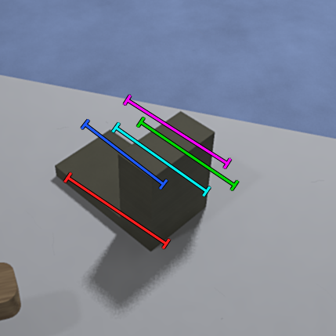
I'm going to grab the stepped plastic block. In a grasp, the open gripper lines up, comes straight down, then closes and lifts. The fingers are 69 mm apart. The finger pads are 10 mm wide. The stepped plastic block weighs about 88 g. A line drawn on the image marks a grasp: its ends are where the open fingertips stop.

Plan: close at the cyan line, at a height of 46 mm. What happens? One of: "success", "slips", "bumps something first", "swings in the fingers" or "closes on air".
success
